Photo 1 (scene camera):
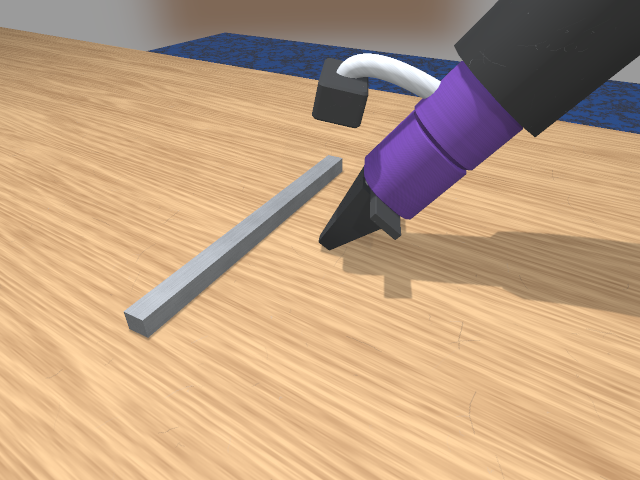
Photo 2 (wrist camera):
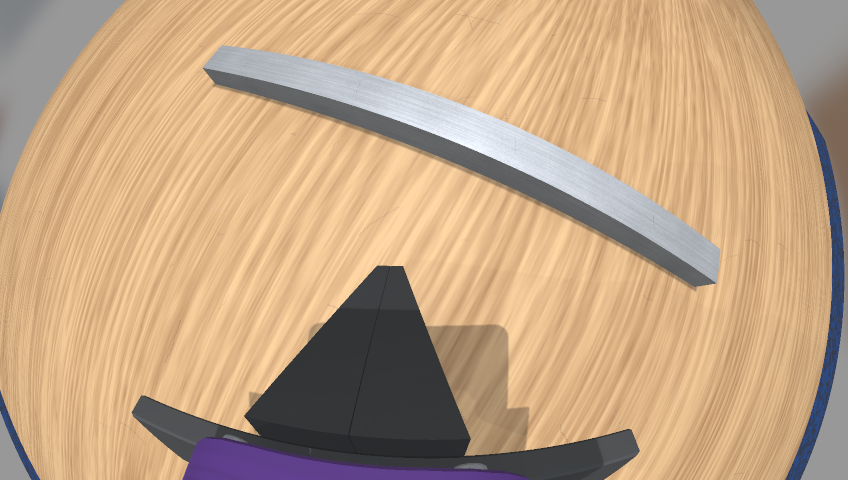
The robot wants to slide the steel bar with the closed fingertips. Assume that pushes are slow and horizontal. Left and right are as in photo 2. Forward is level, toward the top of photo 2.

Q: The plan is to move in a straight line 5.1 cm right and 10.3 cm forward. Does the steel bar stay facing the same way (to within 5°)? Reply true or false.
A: false

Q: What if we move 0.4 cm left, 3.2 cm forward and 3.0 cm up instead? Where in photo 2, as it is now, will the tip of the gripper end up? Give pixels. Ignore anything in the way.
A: [367, 145]

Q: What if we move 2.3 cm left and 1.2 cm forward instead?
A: [325, 242]
